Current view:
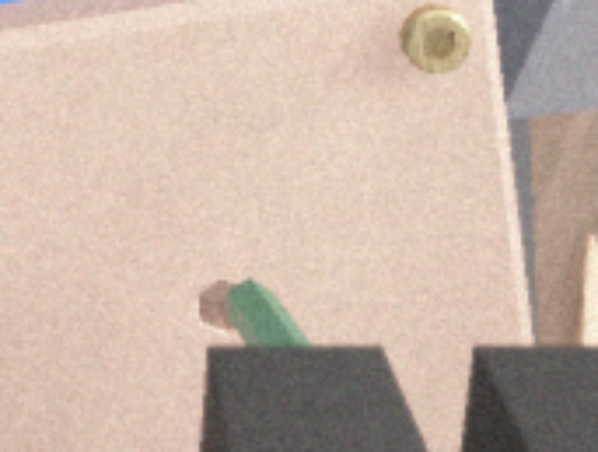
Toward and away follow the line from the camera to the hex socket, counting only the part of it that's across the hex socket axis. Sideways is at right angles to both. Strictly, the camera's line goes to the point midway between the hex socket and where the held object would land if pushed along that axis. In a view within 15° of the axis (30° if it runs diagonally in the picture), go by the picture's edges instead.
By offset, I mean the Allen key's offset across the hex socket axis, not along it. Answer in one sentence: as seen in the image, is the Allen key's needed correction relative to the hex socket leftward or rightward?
Its needed correction is leftward.
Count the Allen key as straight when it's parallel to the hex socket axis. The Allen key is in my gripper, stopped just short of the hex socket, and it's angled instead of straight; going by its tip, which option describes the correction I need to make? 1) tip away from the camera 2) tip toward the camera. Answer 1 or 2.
2
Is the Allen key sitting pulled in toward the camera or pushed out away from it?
Pulled in toward the camera, 5.3 mm.
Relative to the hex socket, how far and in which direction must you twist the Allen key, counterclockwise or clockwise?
Twist it 9.7° counterclockwise.
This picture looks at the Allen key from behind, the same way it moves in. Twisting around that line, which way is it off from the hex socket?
Clockwise.
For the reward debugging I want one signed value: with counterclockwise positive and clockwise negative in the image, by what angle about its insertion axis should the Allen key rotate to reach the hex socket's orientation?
9.7°
